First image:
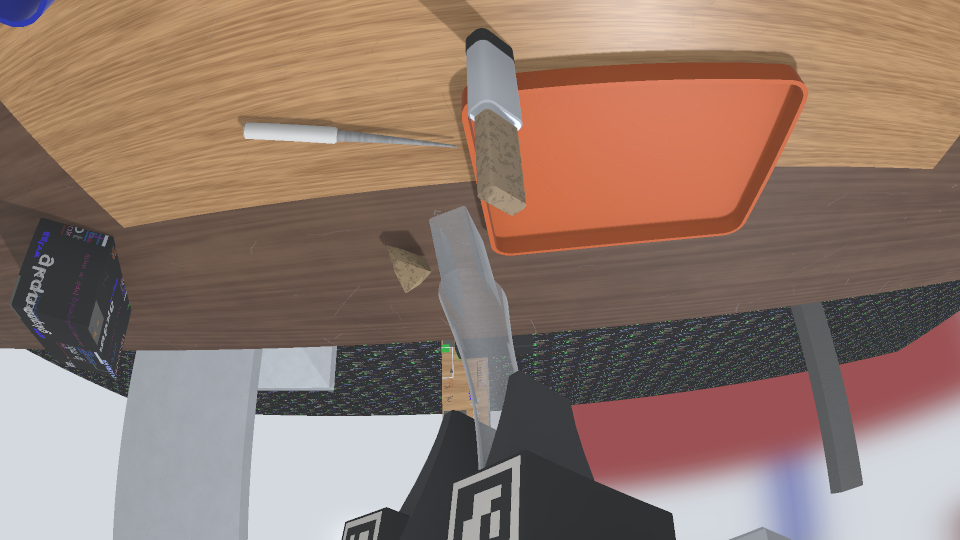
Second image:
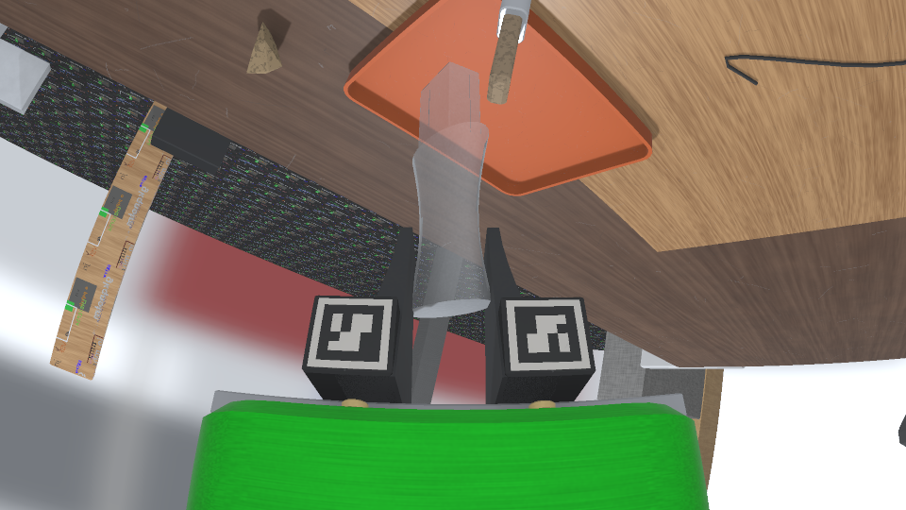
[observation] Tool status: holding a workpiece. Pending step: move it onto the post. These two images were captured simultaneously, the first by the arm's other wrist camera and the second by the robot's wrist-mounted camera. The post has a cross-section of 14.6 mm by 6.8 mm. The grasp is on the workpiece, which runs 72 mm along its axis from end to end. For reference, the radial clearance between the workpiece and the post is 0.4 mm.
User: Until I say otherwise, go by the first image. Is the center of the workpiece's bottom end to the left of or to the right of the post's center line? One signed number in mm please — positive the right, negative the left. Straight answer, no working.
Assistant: -13
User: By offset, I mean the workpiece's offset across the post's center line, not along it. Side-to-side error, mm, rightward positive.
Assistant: -13 mm
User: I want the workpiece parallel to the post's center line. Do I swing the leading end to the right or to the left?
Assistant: Right
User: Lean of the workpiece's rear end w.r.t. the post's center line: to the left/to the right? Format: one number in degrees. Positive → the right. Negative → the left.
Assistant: +11
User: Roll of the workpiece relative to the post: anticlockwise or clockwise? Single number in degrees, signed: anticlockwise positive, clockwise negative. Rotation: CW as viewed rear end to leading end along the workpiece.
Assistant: -31
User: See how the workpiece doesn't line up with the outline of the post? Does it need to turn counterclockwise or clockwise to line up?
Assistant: counterclockwise
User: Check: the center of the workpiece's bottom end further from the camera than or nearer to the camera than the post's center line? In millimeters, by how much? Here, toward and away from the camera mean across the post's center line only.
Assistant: 9 mm further
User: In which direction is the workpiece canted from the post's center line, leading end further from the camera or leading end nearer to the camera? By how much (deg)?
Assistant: 6° further
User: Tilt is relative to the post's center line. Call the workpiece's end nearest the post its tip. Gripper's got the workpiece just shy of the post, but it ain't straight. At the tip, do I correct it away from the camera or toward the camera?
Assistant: Toward
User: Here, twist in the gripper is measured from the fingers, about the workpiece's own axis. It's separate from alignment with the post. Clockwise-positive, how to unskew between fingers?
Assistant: -31°
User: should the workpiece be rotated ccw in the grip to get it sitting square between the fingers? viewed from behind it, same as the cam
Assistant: yes
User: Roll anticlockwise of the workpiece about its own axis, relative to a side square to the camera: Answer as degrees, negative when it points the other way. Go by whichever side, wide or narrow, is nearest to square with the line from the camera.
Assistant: +10
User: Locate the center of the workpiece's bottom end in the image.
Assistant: [457, 230]
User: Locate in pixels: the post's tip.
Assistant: [502, 205]
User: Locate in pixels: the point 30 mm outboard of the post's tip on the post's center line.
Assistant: [509, 304]
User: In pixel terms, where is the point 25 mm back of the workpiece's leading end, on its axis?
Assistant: [475, 302]
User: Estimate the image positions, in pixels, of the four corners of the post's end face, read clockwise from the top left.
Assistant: [483, 200], [492, 194], [520, 210], [512, 215]
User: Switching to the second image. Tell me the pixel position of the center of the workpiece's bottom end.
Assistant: [449, 82]
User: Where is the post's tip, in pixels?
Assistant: [497, 93]
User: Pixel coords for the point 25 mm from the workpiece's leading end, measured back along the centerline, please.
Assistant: [448, 149]
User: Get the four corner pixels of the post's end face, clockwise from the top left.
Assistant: [493, 81], [504, 83], [500, 104], [490, 102]
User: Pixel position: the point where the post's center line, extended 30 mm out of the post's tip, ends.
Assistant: [480, 170]
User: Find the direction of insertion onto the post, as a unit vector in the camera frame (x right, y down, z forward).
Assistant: [0.21, -0.92, 0.33]
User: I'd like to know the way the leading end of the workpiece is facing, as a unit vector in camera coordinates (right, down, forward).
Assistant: [0.00, -0.96, 0.28]
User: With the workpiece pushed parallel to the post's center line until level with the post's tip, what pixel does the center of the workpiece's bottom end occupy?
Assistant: [450, 78]
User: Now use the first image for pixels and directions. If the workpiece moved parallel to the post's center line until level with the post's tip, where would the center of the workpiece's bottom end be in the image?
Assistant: [457, 225]
